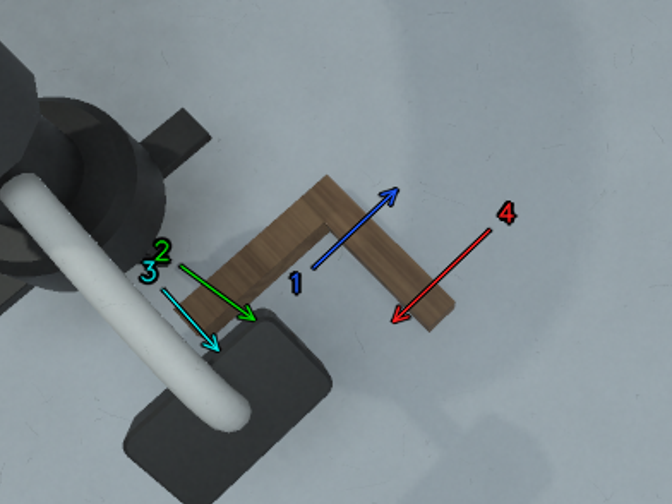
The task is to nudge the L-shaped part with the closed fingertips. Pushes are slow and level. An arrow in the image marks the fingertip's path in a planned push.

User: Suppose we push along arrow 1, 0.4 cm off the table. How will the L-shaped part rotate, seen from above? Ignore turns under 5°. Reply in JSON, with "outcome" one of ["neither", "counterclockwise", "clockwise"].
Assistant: {"outcome": "neither"}
